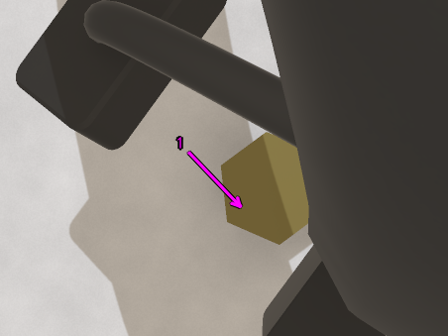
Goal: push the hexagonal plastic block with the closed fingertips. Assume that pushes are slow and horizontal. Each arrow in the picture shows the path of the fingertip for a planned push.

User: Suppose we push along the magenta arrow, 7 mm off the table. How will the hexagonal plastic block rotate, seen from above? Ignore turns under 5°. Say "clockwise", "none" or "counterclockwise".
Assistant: counterclockwise
